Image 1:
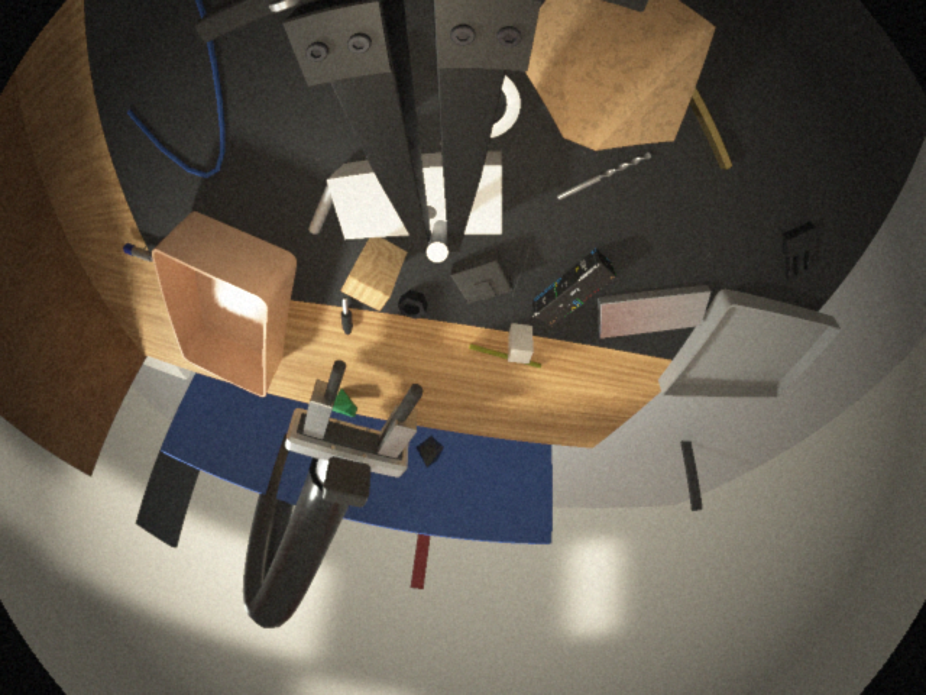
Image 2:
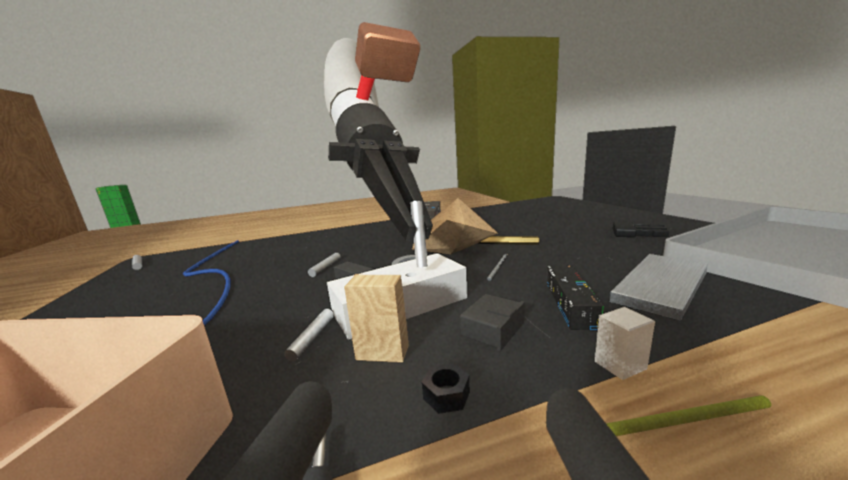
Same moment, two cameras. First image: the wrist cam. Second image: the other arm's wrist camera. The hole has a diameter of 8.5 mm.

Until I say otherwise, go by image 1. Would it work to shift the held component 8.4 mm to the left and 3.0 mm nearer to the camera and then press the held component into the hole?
No. Tilt the held component's tail end 19° further from the camera, pivoting on its tip. Then make that move, and push it straight in.
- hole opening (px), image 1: [429, 212]
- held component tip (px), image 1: [440, 227]
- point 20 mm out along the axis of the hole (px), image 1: [421, 231]
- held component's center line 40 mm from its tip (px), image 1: [437, 248]
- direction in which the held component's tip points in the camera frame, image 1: [-0.03, -0.55, 0.83]
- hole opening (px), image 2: [410, 274]
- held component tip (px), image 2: [422, 267]
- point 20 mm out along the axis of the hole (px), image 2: [408, 248]
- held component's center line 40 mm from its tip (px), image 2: [417, 210]
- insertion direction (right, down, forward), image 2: [0.08, 0.95, 0.30]
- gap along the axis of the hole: 6.0 mm
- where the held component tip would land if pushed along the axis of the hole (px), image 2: [422, 274]
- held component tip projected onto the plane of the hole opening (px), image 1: [442, 221]
